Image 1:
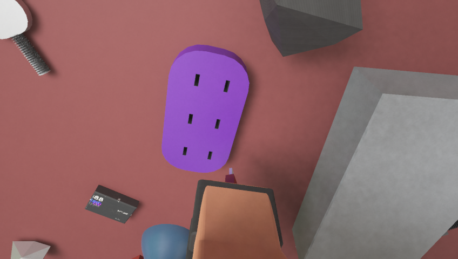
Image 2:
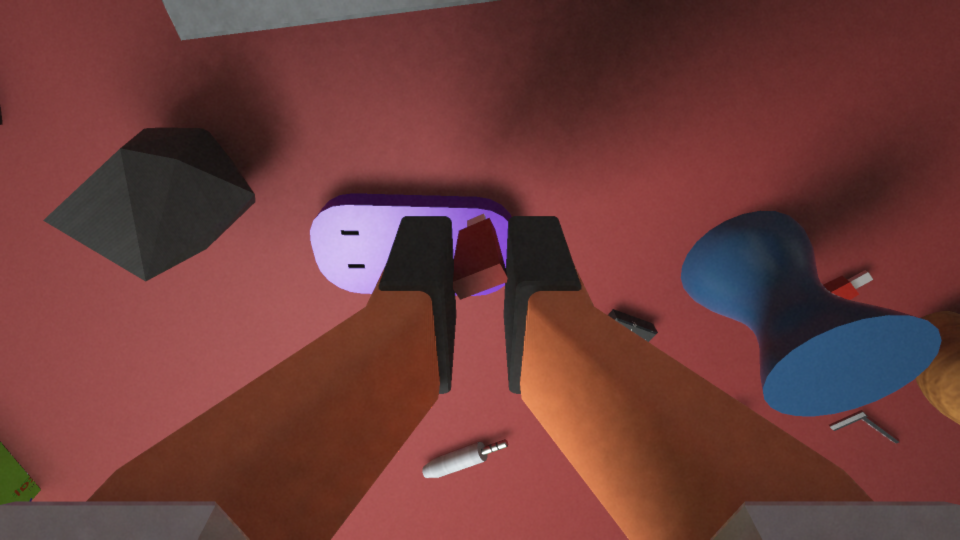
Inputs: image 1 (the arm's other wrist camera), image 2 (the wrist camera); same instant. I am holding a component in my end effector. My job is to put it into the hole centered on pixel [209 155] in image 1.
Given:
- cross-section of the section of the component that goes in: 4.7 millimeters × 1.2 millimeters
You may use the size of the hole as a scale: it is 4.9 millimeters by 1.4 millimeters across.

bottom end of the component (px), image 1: (231, 171)
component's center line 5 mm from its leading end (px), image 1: (231, 179)
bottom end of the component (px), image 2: (476, 218)
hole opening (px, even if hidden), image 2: (477, 236)
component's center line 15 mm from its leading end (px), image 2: (478, 251)
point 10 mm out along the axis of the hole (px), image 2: (477, 255)
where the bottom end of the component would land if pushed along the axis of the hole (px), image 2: (476, 203)
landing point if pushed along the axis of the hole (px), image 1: (231, 158)
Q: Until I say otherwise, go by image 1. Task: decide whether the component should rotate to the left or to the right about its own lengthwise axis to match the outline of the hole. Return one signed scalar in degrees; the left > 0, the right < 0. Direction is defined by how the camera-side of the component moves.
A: -27
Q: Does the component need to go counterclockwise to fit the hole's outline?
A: No
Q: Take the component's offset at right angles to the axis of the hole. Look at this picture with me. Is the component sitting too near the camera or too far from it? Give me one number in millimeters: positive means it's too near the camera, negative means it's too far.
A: -1.3 mm
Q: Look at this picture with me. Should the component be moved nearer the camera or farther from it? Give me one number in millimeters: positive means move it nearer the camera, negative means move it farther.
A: +1.3 mm
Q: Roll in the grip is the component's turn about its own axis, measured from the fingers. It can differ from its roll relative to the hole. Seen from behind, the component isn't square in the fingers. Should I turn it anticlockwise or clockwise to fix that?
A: clockwise
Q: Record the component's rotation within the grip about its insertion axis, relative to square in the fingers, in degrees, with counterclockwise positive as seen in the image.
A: +25°
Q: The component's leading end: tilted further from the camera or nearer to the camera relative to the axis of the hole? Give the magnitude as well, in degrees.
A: 1° nearer
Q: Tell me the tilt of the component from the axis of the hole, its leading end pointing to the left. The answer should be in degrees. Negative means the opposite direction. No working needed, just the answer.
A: 0
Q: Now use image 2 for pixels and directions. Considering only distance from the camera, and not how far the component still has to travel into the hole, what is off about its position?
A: It is too close to the camera
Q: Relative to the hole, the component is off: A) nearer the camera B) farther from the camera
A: A
